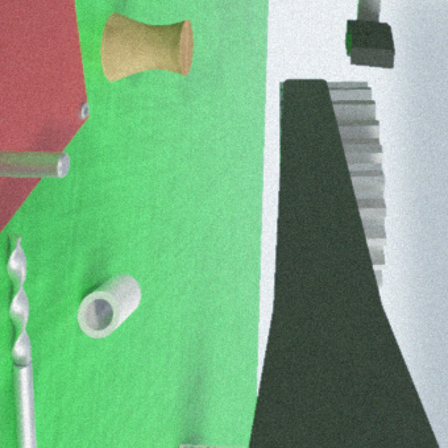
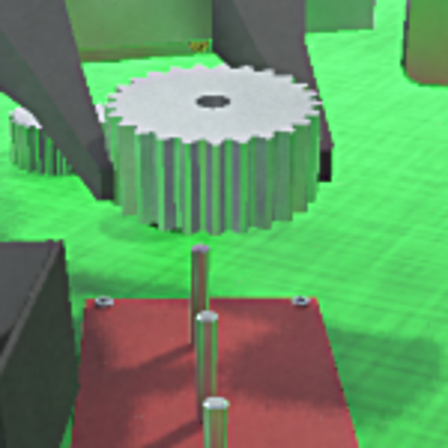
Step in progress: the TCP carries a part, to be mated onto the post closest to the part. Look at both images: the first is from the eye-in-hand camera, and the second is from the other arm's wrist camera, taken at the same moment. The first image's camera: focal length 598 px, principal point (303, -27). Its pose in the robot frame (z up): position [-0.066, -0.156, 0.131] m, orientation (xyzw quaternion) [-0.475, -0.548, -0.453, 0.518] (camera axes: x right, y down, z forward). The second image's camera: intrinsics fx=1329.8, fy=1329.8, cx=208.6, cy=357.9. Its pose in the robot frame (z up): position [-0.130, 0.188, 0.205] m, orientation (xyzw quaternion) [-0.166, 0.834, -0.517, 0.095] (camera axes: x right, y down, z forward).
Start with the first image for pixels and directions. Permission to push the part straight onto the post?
Not yet. Swing the part's tail end 2° toward the bottom of the picture and 5° toward the viewer, pivoting on its leading end. Shift the part 2.8 mm toward the top of the picture and 2.0 mm away from the viewer. Then push it straight on.
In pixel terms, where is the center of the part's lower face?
(279, 184)
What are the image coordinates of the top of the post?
(65, 165)
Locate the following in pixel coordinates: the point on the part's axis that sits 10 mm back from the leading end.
(330, 183)
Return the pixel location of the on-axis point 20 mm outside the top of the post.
(162, 167)
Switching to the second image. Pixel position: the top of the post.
(215, 401)
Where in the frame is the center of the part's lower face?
(213, 189)
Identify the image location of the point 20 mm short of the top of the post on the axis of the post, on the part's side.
(217, 311)
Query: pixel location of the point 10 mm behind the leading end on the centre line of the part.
(213, 139)
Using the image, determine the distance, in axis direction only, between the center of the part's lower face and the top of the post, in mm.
44.1
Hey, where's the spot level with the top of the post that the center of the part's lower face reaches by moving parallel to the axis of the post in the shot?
(209, 393)
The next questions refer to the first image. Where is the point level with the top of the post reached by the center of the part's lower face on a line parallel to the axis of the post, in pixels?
(59, 179)
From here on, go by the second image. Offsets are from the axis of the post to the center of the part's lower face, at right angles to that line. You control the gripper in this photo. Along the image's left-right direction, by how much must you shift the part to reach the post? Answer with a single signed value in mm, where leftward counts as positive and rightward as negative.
-1.2 mm
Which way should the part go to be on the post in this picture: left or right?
right
